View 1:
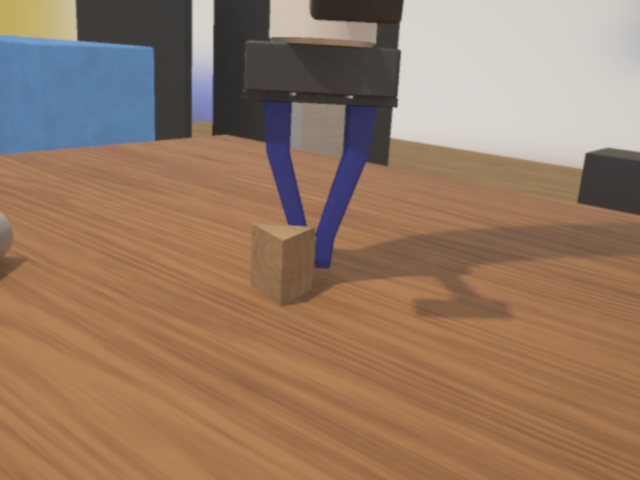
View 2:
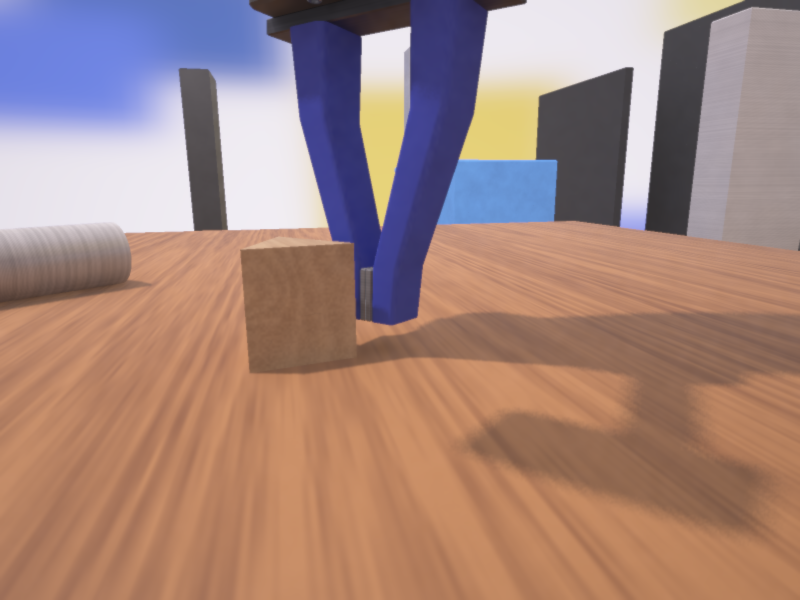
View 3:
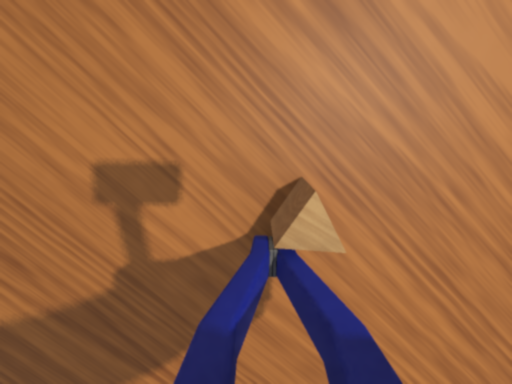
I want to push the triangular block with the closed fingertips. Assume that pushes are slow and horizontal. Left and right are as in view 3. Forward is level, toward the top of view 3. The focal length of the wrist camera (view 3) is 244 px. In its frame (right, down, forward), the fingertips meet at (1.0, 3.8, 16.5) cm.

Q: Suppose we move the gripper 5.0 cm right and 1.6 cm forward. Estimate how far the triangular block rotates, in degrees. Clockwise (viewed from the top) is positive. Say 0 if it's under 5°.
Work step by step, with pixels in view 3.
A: The push goes from (271, 248) to (347, 226).
In view 3, it goes mostly right.
The center of mass is at (304, 217). Projected to the push's height, it's at (302, 213).
The push's line passes below the center of mass.
Pushing right, below the center of mass, turns it counterclockwise.
Answer: -18

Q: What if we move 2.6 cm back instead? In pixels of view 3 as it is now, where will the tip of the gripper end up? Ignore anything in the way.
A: (270, 282)

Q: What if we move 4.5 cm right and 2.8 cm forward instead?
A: (341, 208)
